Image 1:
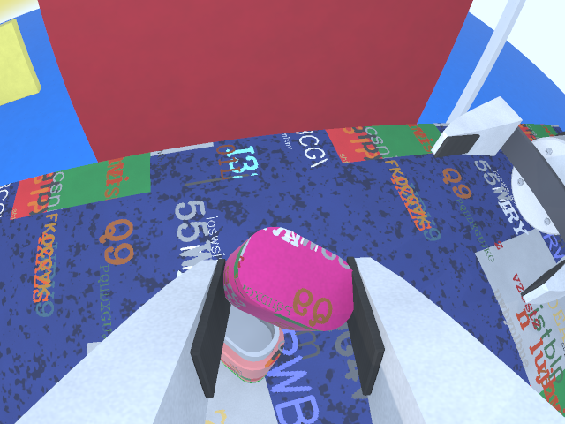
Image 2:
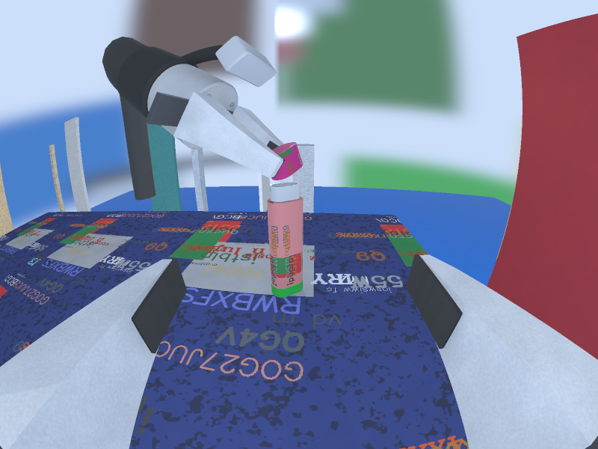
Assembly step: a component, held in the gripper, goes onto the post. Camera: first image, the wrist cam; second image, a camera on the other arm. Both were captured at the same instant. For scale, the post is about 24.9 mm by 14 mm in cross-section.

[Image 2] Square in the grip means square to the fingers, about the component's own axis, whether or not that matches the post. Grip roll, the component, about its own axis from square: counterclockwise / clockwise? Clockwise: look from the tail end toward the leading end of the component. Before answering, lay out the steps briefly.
Across its leading end, its midline runs from (279, 171) to (296, 171)
Square in the fingers, that would run from (277, 173) to (298, 169)
So it's rolled about 23° clockwise
Answer: clockwise
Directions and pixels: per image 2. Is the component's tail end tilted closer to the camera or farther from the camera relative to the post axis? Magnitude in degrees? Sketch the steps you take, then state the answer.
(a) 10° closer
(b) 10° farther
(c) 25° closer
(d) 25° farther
If it were straight, the component would be seen about 81° from end-on
It's seen about 71° from end-on
Its tail end leans 81 - 71 = 10° closer to the camera, so its leading end points farther from the camera
Answer: a
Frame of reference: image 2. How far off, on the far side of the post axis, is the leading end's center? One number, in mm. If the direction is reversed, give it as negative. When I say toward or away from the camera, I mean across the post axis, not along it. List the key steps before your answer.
Image 2: leading end at (287, 171), post at (285, 184)
Image 1: leading end at (272, 288), post at (239, 320)
Let g be the gap along the axis, d the offset away from image 2's camera, and s the offset to the right in image 2
s ≈ 2.3 mm
In image 2 it looks 9.6 mm out along the axis: 0.98 g + 0.2 d = 9.6
In image 1 it looks 9.4 mm across the axis (right is positive): -0.97 d - 0.23 s = 9.4
Solving: g = 11.9 mm, d = -10.2 mm
Answer: -10.2
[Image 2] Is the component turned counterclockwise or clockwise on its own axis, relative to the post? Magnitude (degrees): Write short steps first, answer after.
Across its leading end, its midline runs from (279, 171) to (296, 171)
Matched to the post, that would run from (282, 170) to (294, 173)
So it's rolled about 20° counterclockwise
Answer: 20° counterclockwise
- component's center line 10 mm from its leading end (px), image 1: (287, 284)
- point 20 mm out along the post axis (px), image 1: (237, 299)
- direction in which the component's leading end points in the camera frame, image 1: [-0.38, 0.32, 0.87]
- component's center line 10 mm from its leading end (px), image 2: (283, 159)
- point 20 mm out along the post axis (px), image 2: (284, 159)
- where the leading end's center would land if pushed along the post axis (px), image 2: (288, 186)
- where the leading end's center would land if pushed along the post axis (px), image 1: (269, 302)
